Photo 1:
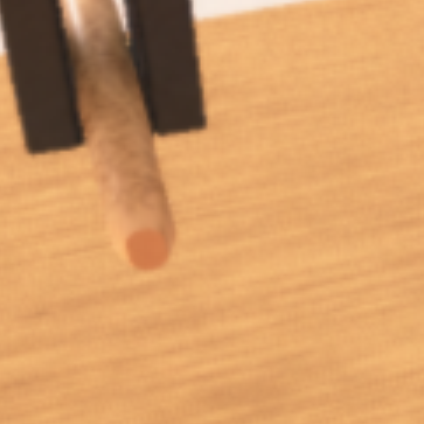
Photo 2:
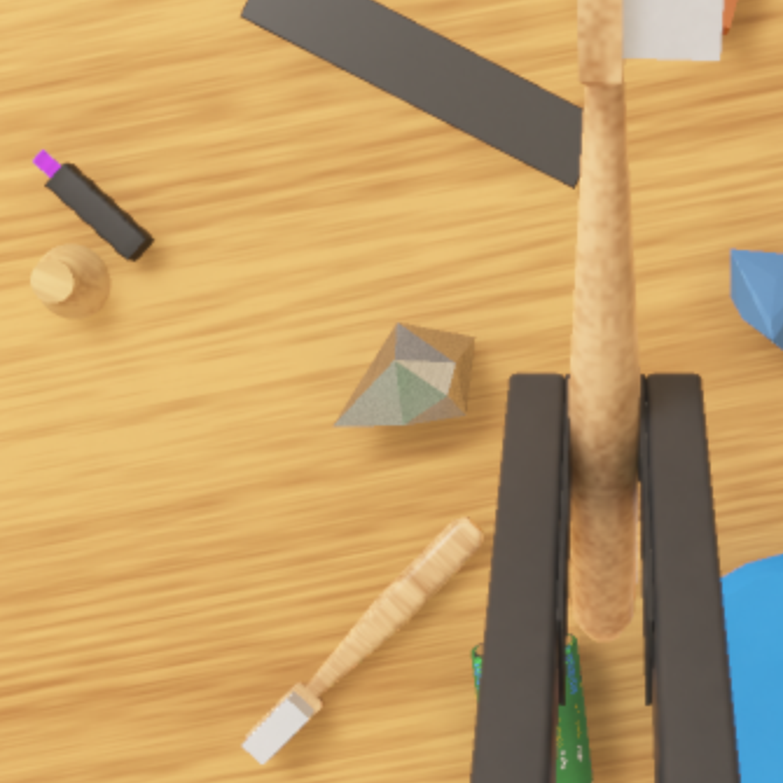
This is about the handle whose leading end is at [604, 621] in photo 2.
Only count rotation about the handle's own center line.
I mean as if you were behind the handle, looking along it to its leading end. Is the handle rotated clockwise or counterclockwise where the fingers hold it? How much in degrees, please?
clockwise, 5°
